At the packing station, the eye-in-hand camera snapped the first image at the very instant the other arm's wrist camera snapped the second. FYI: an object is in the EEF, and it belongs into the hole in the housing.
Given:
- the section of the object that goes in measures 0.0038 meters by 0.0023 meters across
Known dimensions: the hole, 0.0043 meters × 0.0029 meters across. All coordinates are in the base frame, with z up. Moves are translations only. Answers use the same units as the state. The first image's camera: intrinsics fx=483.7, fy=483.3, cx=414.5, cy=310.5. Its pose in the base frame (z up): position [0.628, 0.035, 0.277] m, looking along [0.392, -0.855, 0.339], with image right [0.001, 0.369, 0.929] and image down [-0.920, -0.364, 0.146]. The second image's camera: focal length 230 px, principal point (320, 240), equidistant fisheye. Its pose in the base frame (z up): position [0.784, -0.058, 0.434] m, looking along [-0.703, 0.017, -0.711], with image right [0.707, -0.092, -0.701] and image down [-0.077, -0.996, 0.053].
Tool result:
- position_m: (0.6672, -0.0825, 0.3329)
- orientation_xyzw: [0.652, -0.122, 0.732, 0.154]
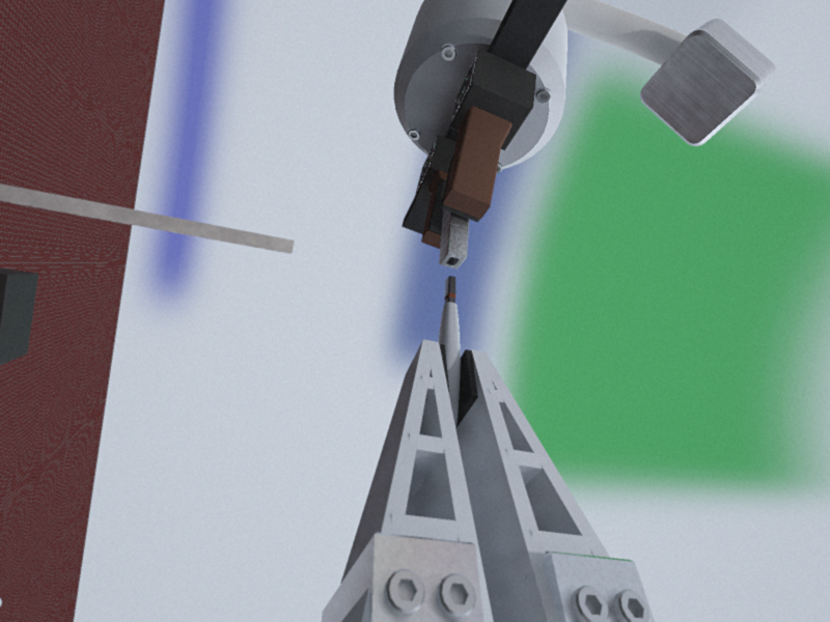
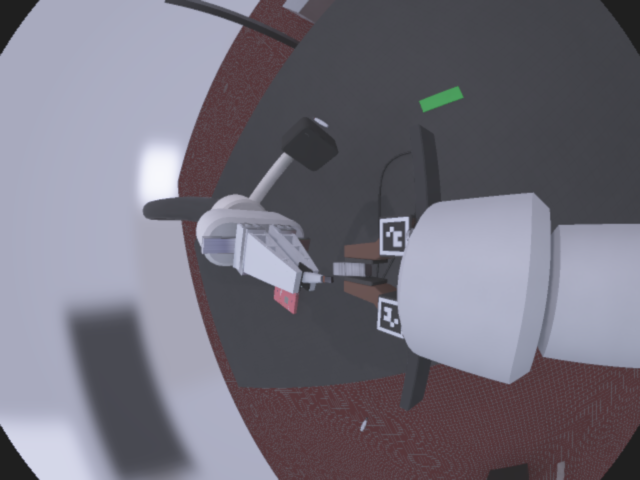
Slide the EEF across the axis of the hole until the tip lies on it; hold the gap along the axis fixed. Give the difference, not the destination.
(0.0003, 0.0064, -0.0026)
